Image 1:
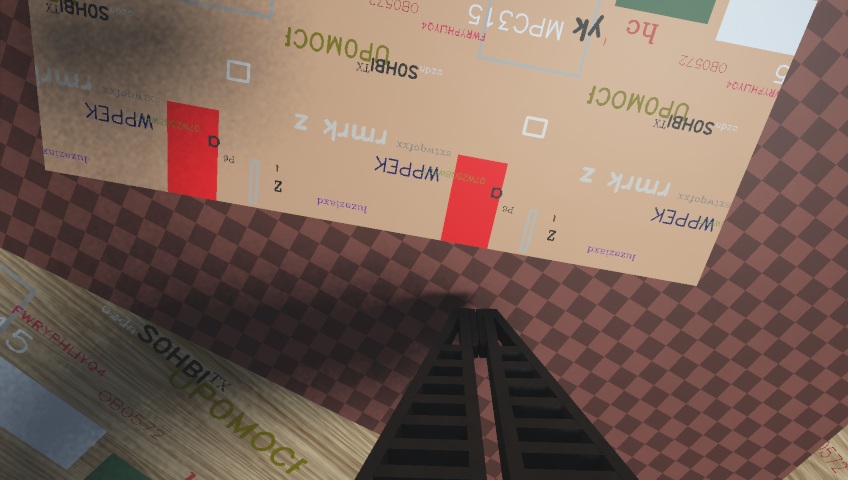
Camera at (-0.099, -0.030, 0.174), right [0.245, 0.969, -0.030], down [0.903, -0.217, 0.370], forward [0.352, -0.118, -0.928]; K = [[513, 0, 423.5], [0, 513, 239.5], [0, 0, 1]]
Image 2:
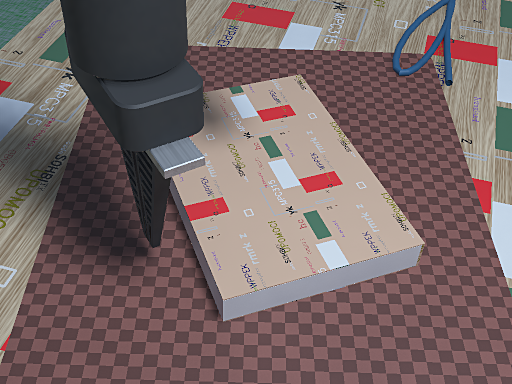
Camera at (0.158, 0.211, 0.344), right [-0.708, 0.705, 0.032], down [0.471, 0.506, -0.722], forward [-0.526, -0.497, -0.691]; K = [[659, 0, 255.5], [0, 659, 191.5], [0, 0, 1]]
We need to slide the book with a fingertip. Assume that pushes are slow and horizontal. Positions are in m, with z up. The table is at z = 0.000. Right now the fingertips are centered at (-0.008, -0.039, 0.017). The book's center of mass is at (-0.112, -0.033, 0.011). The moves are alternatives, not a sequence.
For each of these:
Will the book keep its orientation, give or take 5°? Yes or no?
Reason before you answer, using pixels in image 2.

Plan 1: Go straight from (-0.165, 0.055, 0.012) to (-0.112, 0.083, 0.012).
Center of mass: (268, 177)
Path: (406, 203) to (393, 264)
Looking along the push, its line passes 0.103 m left of the center of mass.
Pushing on the left turns it clockwise.
Answer: No

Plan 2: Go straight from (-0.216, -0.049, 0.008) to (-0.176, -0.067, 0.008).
Center of mass: (268, 177)
Path: (339, 114) to (292, 124)
Looking along the push, its line passes 0.057 m right of the center of mass.
Pushing on the right turns it counterclockwise.
Answer: No

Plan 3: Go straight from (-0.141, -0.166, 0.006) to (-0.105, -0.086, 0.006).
Center of mass: (268, 177)
Path: (182, 91) to (213, 153)
Looking along the push, its line passes 0.028 m right of the center of mass.
Pushing on the right turns it counterclockwise.
Answer: No

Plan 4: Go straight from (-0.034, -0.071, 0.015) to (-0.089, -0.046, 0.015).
Center of mass: (268, 177)
Path: (153, 198) to (234, 180)
Looking along the push, its line passes 0.002 m left of the center of mass.
That leaves almost no lever to turn it.
Answer: Yes

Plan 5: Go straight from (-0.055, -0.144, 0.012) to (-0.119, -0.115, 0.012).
Center of mass: (268, 177)
Path: (116, 141) to (202, 123)
Looking along the push, its line passes 0.077 m left of the center of mass.
Pushing on the left turns it clockwise.
Answer: No
